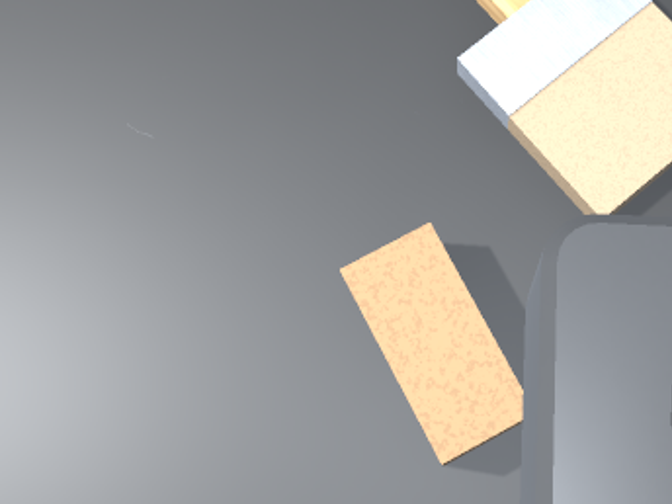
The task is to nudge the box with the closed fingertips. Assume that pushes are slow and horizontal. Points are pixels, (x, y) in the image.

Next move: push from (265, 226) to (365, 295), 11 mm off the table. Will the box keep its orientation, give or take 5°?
Yes.
